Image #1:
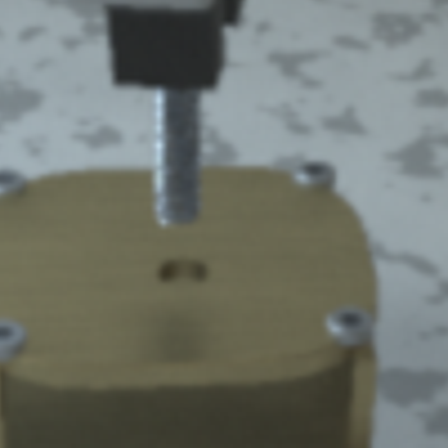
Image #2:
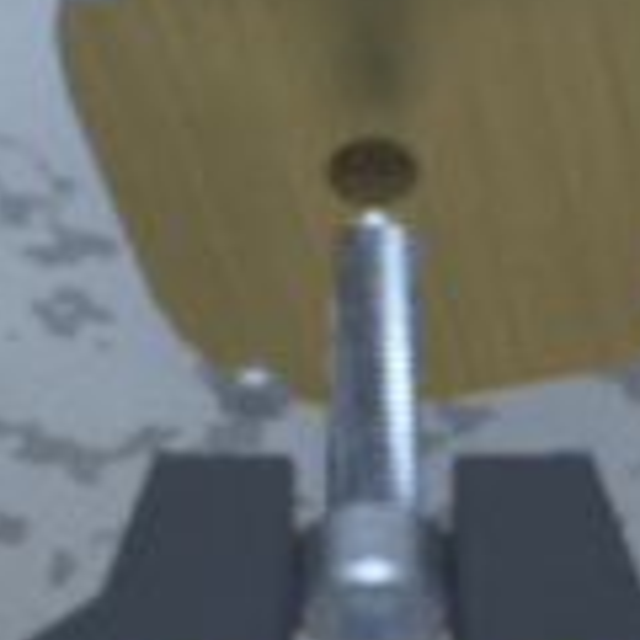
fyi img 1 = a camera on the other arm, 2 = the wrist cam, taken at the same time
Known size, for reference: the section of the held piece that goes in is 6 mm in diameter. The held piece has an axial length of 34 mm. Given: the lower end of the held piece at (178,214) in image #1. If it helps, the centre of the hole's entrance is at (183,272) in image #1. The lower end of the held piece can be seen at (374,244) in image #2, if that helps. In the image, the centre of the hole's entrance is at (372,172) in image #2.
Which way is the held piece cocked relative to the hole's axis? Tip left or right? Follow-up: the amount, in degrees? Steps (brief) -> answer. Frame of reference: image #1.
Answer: Tip at (178,214)
10 mm back along its center line: (178,148)
If it were straight, that would be at (179,148)
The difference has a component of 1.1 px left
At about 7.77 px/mm, that's 1.1 / 7.77 = 0.1 mm
Its tail end leans asin(0.1 / 10) = 1° that way, so its tip points right
Final answer: 1° right
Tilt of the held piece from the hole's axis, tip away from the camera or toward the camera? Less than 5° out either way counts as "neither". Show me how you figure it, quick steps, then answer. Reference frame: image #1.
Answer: If it were straight, the held piece would be seen about 58° from end-on
It's seen about 58° from end-on
Its tail end leans 58 - 58 = 0°
Final answer: neither
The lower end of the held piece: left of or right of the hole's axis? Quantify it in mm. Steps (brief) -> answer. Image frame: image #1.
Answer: Tip at (178,214), hole at (183,272)
Gap along the axis ≈ 9.1 mm
Pushed straight in, it lands at (177,271)
Its miss has a component of 6.0 px left
Scale that way ≈ 7.51 px/mm
Offset = 6.0 / 7.51 = 0.8 mm
Final answer: 0.8 mm left
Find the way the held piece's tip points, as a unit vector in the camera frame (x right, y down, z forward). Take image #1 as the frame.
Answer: [-0.04, 0.88, 0.48]
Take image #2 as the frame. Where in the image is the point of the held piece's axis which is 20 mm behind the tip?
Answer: (373,450)
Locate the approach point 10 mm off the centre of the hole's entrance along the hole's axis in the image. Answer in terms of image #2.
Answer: (372,262)
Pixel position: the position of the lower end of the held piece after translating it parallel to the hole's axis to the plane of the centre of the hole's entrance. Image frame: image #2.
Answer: (374,164)
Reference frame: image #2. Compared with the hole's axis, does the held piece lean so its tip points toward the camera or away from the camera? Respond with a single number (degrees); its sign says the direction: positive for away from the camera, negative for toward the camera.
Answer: 1
